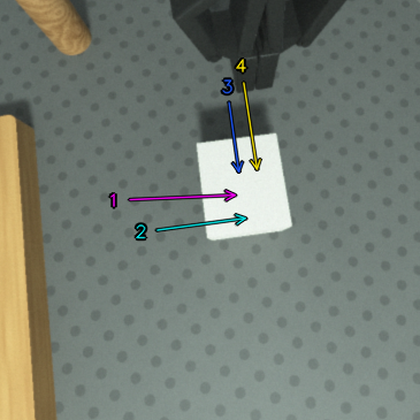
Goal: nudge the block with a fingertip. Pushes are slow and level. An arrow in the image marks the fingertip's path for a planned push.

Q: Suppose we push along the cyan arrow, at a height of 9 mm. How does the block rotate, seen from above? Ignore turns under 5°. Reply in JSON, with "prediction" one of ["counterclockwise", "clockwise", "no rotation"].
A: {"prediction": "counterclockwise"}
